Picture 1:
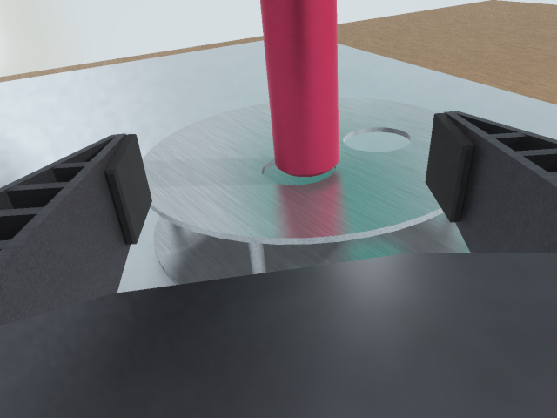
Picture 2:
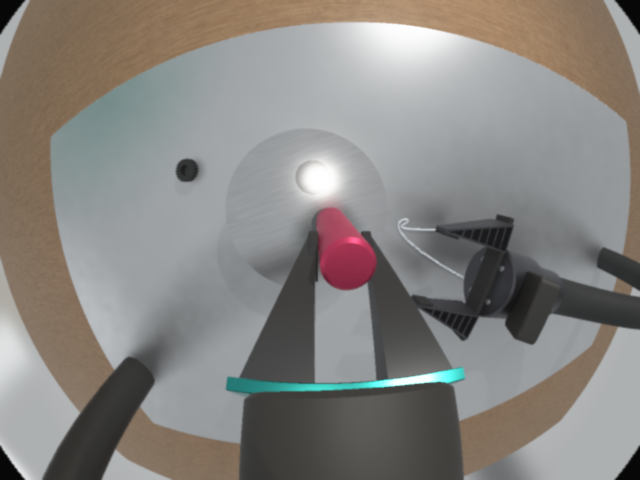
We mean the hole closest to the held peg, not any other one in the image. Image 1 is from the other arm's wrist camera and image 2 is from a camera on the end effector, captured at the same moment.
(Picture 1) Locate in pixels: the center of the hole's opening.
x=298, y=168

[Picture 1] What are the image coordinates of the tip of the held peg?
x=307, y=164

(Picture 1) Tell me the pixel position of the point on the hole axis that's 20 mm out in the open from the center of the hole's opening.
x=295, y=121

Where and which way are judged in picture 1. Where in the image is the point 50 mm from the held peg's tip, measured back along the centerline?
x=300, y=35

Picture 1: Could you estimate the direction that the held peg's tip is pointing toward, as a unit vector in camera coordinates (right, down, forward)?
[0.08, 0.85, 0.52]

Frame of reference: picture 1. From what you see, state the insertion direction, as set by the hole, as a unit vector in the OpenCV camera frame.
[0.09, 0.87, 0.49]

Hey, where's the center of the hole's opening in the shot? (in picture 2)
x=328, y=224

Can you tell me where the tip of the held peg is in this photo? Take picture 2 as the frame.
x=330, y=221

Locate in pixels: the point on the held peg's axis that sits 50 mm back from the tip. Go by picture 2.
x=336, y=234

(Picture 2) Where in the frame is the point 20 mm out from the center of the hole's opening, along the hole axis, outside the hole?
x=329, y=228

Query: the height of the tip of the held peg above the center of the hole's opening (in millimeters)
2.0 mm

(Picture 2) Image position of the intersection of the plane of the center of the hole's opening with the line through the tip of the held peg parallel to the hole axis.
x=330, y=220

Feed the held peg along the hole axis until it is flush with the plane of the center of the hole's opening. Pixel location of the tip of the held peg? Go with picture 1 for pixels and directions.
x=307, y=169

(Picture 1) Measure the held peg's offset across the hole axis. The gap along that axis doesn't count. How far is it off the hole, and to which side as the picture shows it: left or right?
3.5 mm to the right

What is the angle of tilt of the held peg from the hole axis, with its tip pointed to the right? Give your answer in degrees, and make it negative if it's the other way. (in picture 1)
0

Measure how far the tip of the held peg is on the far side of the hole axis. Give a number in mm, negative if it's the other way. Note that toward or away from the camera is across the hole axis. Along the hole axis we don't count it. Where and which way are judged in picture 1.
-1.2

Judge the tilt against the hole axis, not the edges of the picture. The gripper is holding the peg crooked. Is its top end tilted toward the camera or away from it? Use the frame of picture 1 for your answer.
toward

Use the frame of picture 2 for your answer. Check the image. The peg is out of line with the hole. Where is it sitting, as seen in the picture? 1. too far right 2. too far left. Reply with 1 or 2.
1

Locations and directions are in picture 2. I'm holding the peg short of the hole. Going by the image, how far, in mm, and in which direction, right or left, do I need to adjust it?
2.2 mm, left
